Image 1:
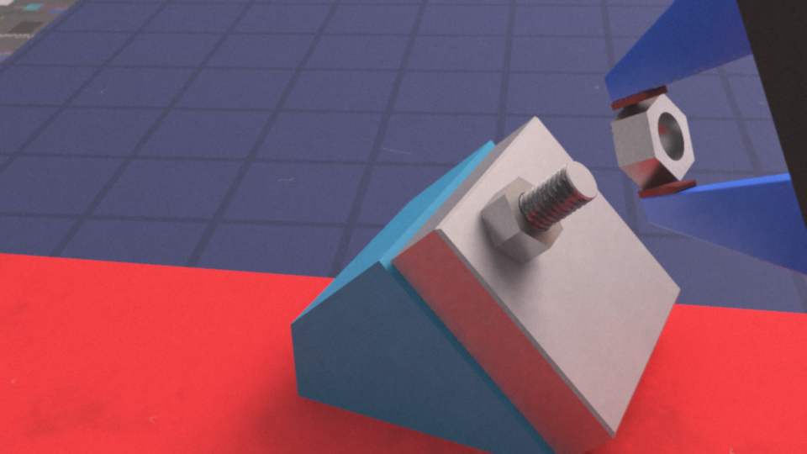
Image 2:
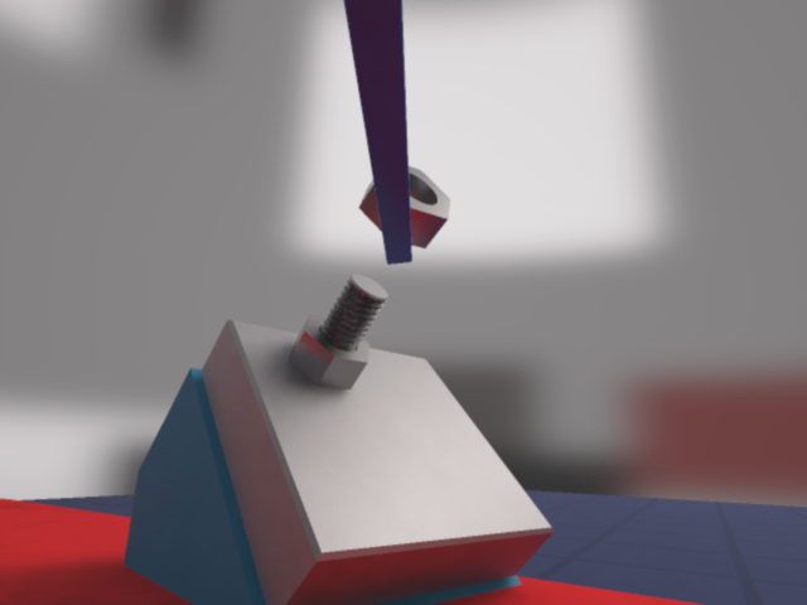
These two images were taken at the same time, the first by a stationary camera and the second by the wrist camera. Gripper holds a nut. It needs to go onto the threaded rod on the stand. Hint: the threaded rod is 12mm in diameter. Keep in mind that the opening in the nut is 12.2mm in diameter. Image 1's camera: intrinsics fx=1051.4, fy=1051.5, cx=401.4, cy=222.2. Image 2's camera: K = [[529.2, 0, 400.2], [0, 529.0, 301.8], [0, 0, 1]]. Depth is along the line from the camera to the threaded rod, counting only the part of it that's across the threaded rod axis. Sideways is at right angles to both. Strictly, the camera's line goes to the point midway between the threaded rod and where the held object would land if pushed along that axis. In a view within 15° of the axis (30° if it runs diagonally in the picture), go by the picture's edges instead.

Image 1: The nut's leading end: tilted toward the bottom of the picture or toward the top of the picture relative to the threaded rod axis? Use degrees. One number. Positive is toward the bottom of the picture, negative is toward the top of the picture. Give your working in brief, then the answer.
Leading end at (634, 147)
10 mm back along its center line: (670, 136)
If it were straight, that would be at (666, 126)
The difference has a component of 11.2 px toward the bottom of the picture
At about 4.15 px/mm, that's 11.2 / 4.15 = 2.7 mm
Its back end leans asin(2.7 / 10) = 16° that way, so its leading end points toward the top of the picture
Final answer: -16
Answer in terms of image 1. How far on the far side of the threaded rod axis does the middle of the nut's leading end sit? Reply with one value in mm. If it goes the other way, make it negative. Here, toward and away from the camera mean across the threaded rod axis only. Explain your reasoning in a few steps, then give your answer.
Image 1: leading end at (634, 147), threaded rod at (582, 179)
Image 2: leading end at (395, 218), threaded rod at (370, 285)
Let g be the gap along the axis, d the offset away from image 1's camera, and s the offset downward in image 1
s ≈ 0.5 mm
In image 1 it looks 14.9 mm out along the axis: 0.87 g + 0.49 d = 14.9
In image 2 it looks -3.4 mm across the axis (right is positive): 0.88 d + 0.47 s = -3.4
Solving: g = 19.5 mm, d = -4.1 mm
Final answer: -4.1
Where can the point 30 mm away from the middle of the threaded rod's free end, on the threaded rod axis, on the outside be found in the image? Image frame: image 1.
(672, 119)
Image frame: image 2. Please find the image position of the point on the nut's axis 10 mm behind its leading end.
(416, 188)
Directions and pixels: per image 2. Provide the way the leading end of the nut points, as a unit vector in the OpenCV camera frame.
[-0.52, 0.65, 0.55]
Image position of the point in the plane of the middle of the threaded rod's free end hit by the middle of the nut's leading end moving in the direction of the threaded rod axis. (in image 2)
(357, 281)
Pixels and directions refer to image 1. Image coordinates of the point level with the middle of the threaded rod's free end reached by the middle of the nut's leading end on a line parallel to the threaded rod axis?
(577, 185)
